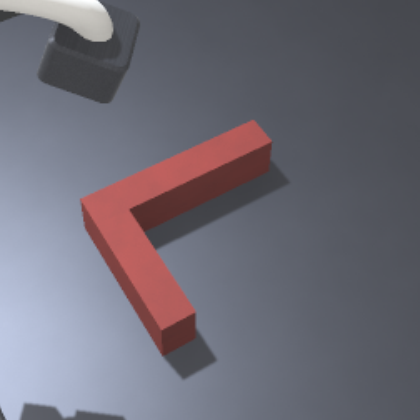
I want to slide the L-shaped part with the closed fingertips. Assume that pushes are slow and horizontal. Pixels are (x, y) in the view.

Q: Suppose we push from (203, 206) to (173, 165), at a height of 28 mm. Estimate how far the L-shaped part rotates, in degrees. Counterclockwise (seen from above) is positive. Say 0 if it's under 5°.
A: 18
